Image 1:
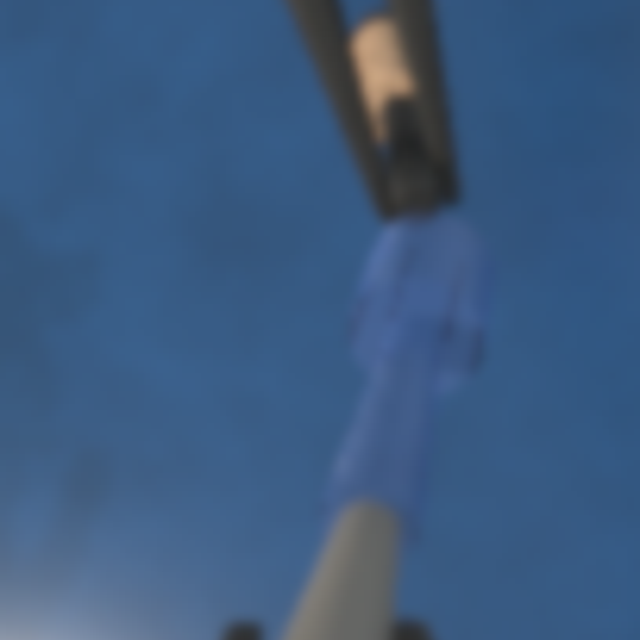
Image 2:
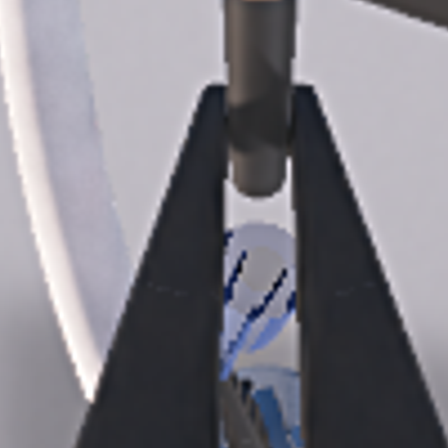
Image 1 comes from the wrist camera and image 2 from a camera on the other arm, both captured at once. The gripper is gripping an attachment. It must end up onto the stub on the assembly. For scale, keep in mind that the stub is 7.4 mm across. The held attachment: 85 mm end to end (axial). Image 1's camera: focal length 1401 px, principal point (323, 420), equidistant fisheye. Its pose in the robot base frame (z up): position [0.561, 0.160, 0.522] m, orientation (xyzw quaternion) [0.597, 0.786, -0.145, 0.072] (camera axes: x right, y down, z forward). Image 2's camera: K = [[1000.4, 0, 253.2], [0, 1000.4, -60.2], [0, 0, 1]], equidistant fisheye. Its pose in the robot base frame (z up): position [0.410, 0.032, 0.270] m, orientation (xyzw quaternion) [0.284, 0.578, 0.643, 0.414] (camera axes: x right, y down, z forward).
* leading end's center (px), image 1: (433, 268)
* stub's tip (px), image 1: (417, 205)
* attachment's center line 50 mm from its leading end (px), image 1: (381, 479)
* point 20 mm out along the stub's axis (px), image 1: (427, 256)
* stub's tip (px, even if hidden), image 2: (258, 175)
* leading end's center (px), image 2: (261, 269)
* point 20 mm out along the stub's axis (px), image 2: (257, 232)
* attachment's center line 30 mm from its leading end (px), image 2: (229, 324)
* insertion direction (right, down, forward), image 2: [0.00, -0.63, -0.78]
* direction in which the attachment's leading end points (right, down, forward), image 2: [0.19, -0.62, -0.76]
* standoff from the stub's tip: 30 mm
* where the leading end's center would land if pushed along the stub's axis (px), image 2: (263, 191)
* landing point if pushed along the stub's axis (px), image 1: (417, 190)

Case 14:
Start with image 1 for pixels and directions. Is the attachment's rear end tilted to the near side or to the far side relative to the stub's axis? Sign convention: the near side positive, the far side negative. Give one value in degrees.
0

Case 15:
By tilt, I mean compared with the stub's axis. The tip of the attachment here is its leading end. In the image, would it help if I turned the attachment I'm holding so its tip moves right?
No

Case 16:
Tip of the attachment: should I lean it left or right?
Left.

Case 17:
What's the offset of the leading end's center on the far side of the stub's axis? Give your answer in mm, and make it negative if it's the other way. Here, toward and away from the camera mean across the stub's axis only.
-2
